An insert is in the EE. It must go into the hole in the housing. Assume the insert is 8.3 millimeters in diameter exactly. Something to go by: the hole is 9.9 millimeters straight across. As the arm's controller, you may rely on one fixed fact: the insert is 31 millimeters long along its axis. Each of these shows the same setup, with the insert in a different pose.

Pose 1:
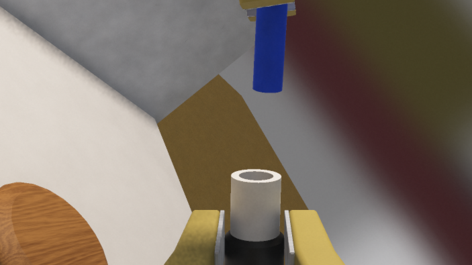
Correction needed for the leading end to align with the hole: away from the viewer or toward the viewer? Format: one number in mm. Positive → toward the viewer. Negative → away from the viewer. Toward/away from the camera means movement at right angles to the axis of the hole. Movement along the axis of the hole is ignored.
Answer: -0.9

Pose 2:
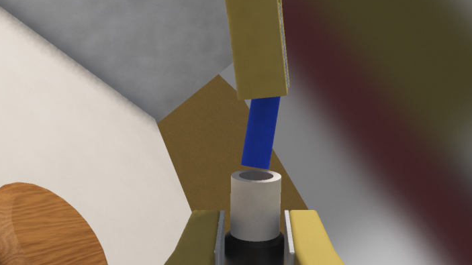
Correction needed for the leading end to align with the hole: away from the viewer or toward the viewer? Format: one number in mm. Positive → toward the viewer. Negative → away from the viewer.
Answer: 2.2

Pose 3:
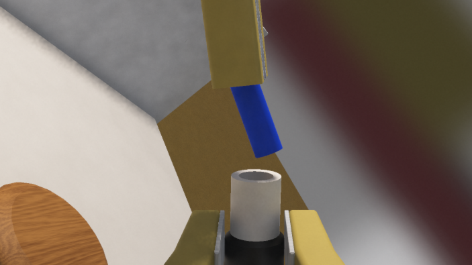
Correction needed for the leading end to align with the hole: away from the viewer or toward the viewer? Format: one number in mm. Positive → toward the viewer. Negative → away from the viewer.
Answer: 1.4

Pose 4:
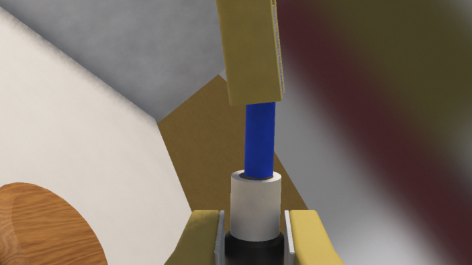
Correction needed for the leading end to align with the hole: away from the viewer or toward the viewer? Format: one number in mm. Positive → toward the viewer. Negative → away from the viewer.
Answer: 0.2

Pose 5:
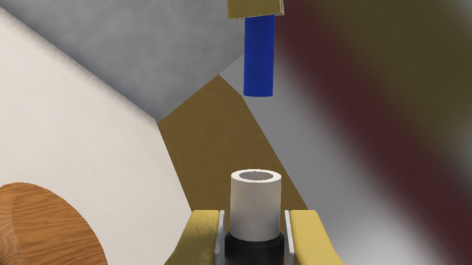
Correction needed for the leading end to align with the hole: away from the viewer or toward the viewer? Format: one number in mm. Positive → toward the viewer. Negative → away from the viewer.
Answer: 0.0

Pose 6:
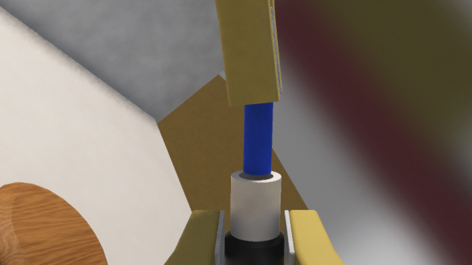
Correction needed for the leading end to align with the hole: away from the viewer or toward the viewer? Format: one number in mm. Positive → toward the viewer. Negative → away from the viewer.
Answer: 4.1

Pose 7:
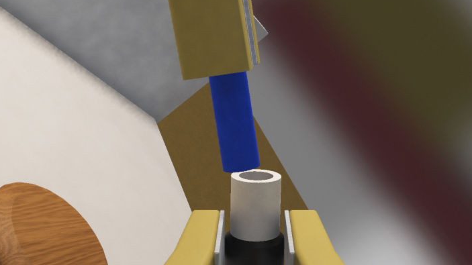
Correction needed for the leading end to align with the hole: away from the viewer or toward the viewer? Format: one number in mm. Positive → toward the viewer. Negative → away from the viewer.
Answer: -34.8
